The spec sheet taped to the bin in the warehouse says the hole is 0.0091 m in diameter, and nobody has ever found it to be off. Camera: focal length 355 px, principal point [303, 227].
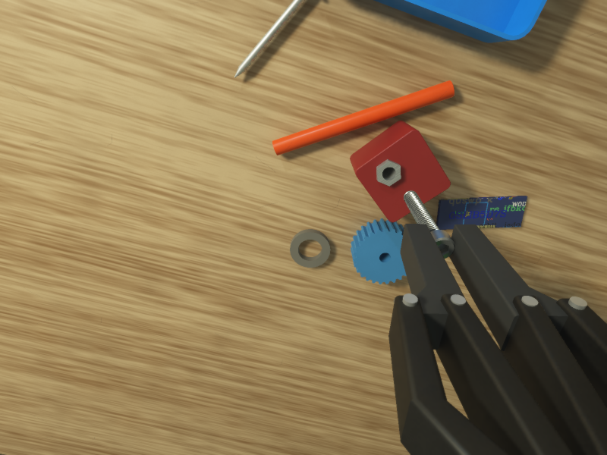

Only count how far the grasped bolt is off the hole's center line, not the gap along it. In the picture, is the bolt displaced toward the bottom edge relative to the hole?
Yes
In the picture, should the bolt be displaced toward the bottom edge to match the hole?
No
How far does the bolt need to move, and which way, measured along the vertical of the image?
2.6 mm toward the top
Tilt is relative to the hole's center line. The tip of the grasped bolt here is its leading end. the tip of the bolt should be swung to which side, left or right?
right
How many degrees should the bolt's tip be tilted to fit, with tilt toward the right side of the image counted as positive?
2°
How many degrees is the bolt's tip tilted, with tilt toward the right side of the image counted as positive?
-2°
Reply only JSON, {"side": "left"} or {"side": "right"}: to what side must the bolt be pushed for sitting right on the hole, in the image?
{"side": "left"}
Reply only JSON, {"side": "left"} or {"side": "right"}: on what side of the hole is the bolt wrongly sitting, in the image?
{"side": "right"}
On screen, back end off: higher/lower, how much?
Lower, 7°
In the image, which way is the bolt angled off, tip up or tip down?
Tip up
